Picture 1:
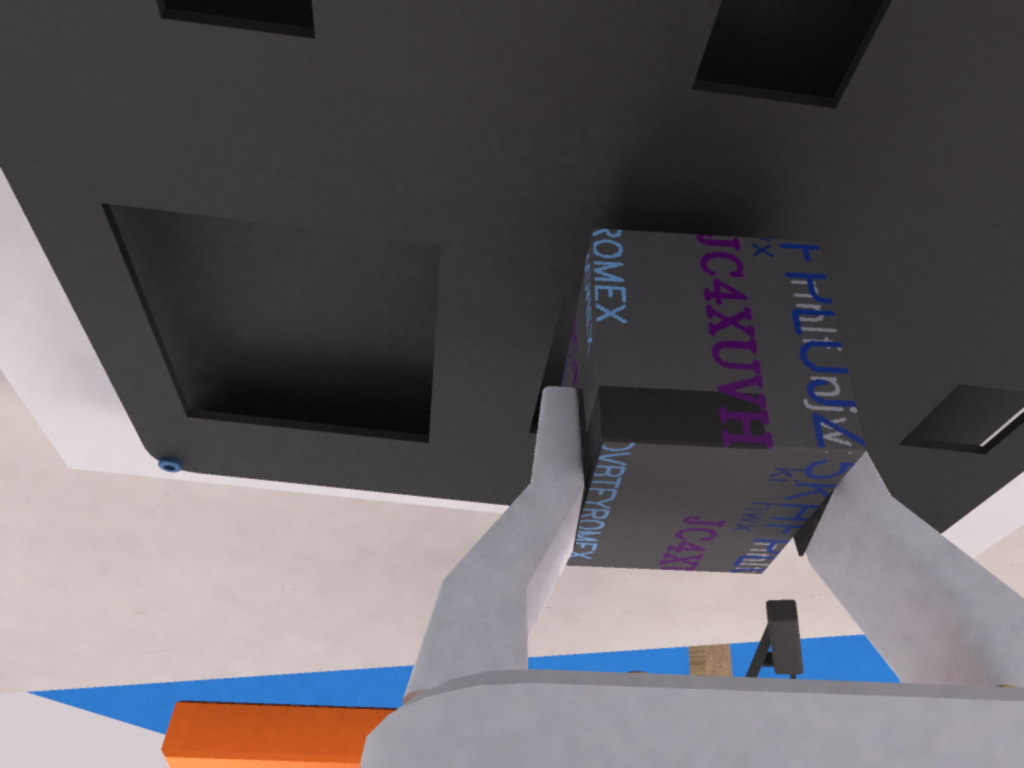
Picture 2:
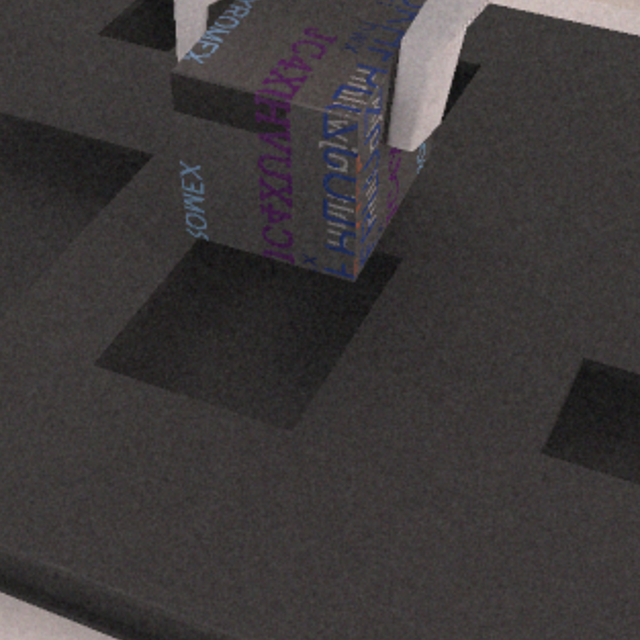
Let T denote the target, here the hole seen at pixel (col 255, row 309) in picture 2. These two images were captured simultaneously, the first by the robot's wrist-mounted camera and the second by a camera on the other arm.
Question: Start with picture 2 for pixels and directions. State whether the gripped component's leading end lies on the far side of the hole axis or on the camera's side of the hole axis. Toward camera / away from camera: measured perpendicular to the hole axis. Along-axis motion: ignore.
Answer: far side
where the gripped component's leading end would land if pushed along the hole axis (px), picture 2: [316, 216]
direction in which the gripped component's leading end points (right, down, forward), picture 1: [0.02, -0.84, 0.55]
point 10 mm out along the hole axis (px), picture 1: [642, 426]
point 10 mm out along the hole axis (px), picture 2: [250, 268]
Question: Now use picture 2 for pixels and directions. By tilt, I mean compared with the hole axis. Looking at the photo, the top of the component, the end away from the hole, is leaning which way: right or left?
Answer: right
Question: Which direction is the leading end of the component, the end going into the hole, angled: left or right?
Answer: left
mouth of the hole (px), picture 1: [641, 383]
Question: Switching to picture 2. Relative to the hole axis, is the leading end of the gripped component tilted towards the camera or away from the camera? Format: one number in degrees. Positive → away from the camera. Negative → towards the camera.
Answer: 1
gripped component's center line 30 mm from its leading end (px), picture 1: [690, 479]
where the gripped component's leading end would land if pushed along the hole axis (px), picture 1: [672, 292]
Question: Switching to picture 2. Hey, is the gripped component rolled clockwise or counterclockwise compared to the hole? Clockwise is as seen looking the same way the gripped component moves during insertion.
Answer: counterclockwise
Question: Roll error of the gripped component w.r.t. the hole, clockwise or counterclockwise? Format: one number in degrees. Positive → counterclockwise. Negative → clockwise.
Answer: 3
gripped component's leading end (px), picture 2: [314, 192]
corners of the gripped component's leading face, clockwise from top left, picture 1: [592, 226], [817, 239], [737, 393], [560, 384]
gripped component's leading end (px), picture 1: [674, 320]
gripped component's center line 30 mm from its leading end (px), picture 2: [313, 59]
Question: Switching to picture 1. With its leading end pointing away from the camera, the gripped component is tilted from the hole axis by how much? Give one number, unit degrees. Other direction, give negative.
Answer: -1
